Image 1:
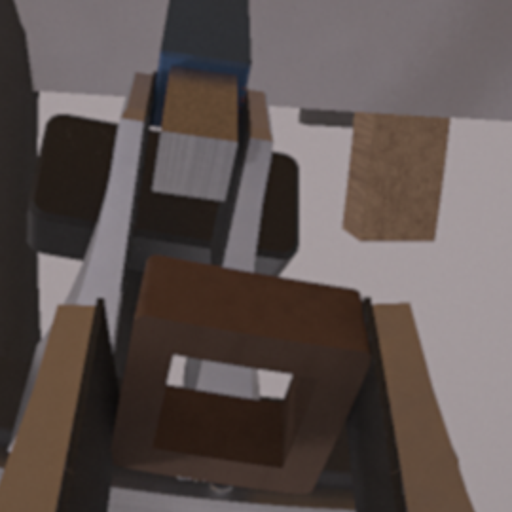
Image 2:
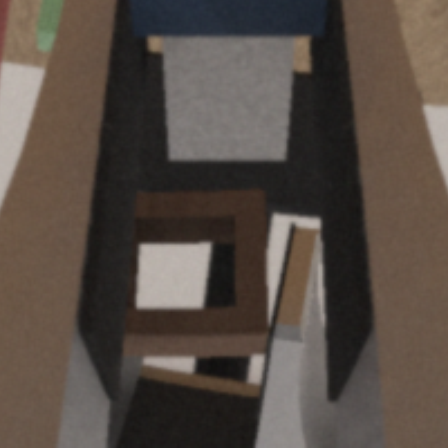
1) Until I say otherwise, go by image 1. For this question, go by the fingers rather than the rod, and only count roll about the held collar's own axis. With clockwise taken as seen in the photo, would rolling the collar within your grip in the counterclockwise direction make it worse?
No
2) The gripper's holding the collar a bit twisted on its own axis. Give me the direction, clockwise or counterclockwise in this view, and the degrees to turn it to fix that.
Counterclockwise, 12°
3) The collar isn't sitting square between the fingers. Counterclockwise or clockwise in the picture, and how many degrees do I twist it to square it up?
Counterclockwise, 12°
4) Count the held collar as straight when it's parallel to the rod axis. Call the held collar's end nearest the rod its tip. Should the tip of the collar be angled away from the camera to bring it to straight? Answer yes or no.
no
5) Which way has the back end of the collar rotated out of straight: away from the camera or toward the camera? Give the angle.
Toward the camera, 8°
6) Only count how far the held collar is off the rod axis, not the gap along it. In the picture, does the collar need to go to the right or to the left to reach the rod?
It needs to go to the left.
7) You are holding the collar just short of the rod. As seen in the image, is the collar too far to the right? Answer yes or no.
Yes
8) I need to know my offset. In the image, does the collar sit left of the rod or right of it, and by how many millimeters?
Right of it, 5.7 mm
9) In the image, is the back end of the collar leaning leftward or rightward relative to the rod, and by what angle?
Leftward, 2°
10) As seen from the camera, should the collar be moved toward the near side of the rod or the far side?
far
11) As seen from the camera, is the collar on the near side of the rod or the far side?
near
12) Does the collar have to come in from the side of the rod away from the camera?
No
